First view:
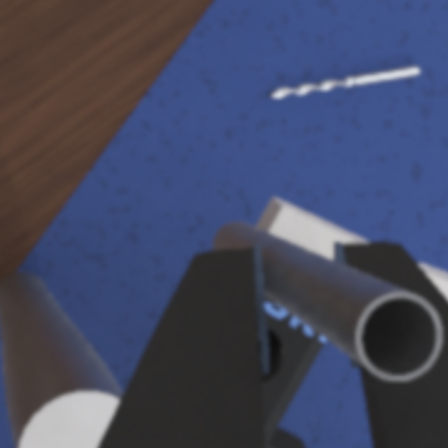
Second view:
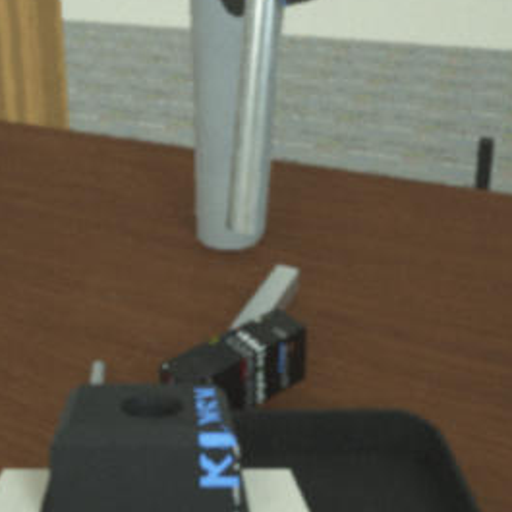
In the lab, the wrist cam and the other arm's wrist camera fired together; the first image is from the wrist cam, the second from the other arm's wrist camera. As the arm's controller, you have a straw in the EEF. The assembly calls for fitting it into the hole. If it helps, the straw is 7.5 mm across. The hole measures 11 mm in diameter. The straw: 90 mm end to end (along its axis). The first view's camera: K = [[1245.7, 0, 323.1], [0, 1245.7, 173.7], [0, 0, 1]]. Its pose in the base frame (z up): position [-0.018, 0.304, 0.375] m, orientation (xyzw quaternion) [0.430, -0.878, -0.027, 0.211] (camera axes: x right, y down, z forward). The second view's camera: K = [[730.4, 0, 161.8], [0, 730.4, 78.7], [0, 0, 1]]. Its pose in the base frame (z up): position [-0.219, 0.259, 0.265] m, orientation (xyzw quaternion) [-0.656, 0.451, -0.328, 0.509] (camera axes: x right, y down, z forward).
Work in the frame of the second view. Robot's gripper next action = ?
Swing the straw's tail end 5° left and 7° farther from the camera, pivoting on its tip. Move the straw 1.73 cm left and 1.43 cm closer to the camera. Then slide it straight in.
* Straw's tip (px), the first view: (236, 245)
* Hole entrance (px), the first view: (252, 354)
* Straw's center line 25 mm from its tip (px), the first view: (264, 260)
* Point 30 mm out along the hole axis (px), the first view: (254, 389)
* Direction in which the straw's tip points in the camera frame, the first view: [-0.22, -0.03, 0.98]
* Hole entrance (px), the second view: (151, 406)
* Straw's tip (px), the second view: (245, 229)
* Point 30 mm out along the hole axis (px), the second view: (152, 231)
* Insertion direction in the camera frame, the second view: [0.00, 1.00, -0.08]
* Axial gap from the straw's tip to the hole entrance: 2.88 cm
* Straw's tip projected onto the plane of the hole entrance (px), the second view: (246, 380)
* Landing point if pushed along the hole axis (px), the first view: (237, 229)
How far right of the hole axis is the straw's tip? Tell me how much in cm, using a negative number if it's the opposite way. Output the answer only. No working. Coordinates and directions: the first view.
-0.27
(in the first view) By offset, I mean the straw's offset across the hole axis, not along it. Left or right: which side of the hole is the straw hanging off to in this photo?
left
